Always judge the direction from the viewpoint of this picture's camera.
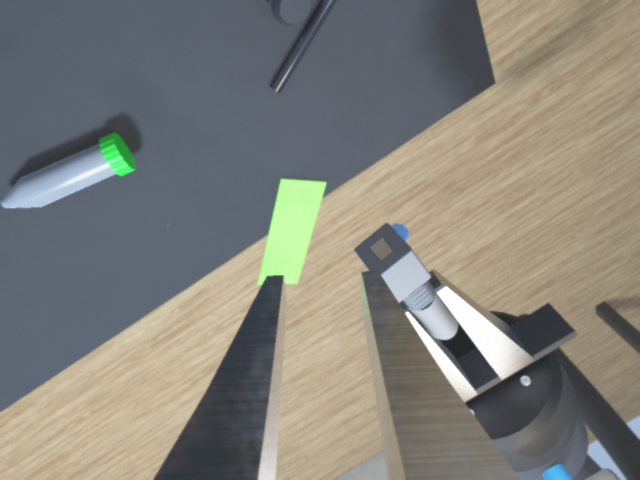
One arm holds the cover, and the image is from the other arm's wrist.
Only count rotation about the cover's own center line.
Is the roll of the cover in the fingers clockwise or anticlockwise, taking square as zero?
anticlockwise

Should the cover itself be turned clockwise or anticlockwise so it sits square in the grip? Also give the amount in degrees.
clockwise, 6°
